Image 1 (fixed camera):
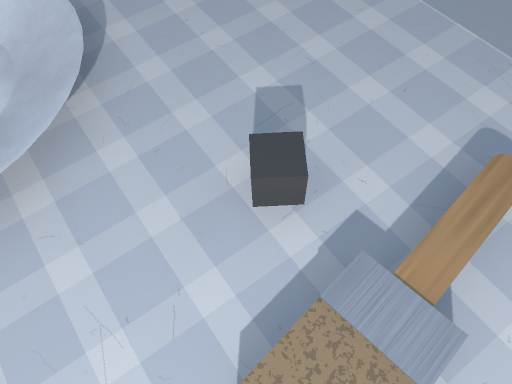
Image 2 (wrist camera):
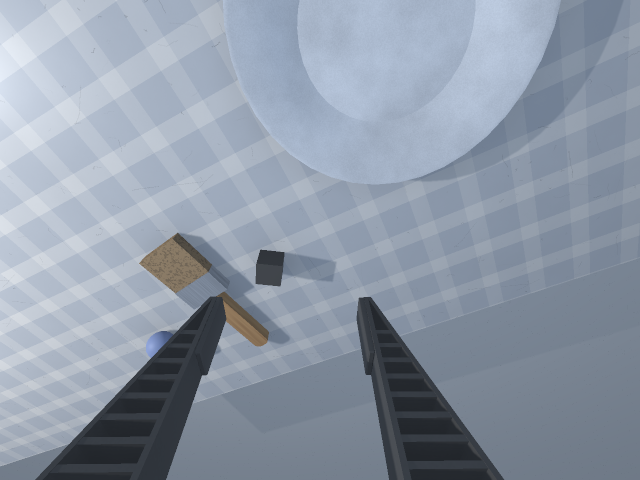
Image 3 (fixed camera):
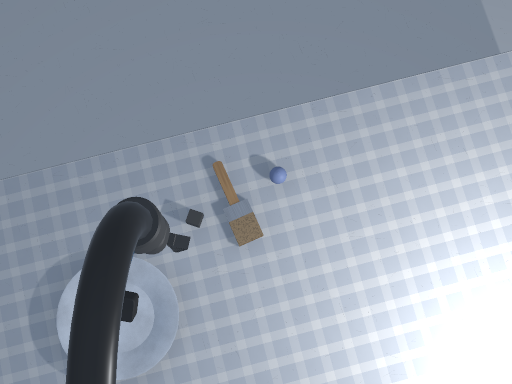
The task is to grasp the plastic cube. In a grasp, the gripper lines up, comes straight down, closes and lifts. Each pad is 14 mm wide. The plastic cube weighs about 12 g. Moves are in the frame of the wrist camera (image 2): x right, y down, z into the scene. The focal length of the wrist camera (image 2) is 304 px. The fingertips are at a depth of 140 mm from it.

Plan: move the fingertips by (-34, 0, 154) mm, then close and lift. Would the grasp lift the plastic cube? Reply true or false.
true
